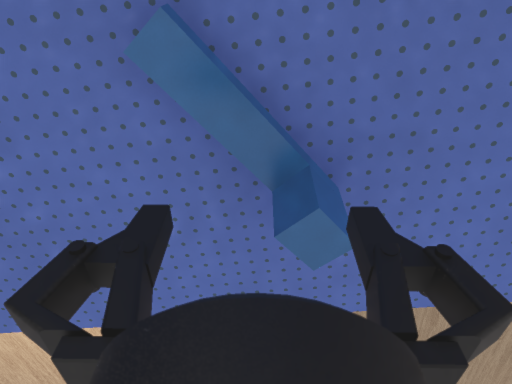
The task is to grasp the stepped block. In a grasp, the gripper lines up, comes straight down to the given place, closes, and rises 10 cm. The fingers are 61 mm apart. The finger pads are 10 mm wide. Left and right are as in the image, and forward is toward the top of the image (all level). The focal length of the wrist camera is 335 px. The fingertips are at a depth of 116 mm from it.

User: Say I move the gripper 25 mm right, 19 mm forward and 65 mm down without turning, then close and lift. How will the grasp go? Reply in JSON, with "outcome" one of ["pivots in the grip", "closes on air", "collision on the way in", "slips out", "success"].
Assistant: {"outcome": "closes on air"}

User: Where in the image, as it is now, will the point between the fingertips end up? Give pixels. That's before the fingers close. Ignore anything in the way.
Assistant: (314, 99)

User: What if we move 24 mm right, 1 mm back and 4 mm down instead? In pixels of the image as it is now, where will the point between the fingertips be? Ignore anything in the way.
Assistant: (328, 213)

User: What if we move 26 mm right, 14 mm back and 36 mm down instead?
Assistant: (317, 192)

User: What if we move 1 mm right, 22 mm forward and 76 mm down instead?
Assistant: (263, 86)

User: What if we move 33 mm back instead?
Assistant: (259, 280)

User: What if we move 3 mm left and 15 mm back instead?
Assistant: (251, 248)

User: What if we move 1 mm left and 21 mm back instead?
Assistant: (255, 260)

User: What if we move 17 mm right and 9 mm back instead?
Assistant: (307, 236)
